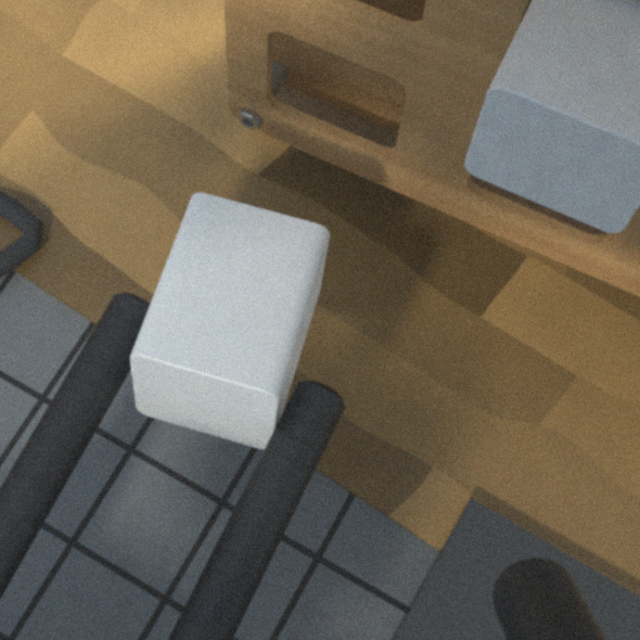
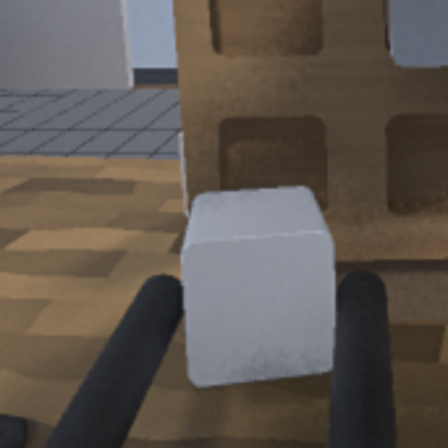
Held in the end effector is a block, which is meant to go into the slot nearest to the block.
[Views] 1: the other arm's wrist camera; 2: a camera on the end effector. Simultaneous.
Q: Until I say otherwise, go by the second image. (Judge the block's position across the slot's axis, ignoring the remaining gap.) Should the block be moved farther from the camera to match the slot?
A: No
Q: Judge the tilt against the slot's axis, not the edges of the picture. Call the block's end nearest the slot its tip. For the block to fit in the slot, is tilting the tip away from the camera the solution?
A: No
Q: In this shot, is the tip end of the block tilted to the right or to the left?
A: It's tilted to the left.
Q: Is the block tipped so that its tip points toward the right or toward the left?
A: Its tip points toward the left.
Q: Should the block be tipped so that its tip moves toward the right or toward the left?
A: Its tip should move toward the right.
